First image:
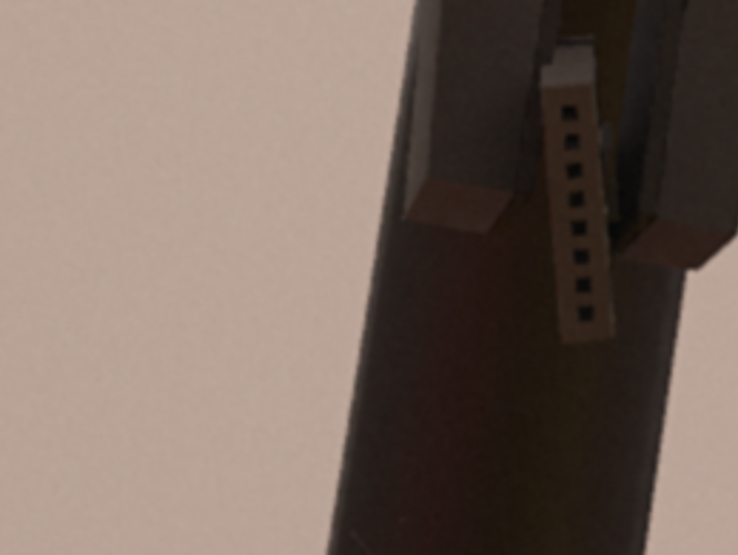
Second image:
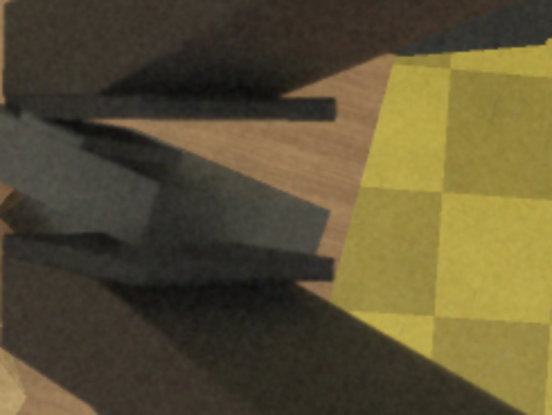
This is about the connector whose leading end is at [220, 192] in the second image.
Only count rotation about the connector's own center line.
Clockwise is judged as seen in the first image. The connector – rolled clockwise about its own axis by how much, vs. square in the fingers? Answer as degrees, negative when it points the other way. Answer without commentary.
-17
